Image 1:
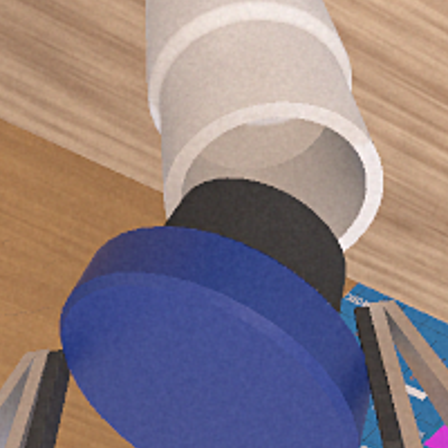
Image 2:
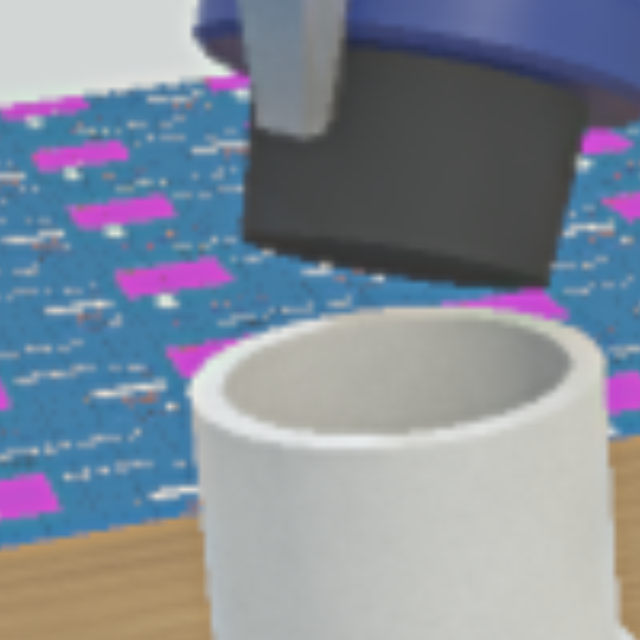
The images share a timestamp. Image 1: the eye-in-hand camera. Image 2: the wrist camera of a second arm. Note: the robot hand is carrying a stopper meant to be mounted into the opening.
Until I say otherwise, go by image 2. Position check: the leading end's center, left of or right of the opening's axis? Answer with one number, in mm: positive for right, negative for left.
+1
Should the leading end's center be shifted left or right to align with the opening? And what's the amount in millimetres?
left, 1 mm
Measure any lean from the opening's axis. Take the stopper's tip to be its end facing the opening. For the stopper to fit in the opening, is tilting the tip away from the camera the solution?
Yes
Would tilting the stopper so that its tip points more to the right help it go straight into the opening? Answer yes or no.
yes
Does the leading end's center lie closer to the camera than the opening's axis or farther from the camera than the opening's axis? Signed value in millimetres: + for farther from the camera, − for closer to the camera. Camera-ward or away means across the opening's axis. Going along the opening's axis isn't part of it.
+4
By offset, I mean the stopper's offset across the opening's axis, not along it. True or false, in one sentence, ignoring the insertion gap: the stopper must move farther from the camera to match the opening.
False, it must not move farther from the camera.
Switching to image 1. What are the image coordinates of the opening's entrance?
[274, 194]
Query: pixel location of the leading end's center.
[258, 247]
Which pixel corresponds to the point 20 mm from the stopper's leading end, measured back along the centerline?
[207, 371]
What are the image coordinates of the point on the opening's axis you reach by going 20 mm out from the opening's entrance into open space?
[299, 302]
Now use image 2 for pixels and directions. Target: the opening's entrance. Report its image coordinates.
[396, 372]
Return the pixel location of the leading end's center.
[394, 263]
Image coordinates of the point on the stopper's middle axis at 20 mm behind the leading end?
[432, 22]
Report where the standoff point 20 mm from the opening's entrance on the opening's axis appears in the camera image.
[378, 131]
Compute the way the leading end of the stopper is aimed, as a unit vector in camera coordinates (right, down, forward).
[-0.15, 0.98, -0.15]
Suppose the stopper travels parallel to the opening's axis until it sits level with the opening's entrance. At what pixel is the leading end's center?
[401, 354]
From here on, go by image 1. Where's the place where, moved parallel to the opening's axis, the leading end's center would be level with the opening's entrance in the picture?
[250, 208]
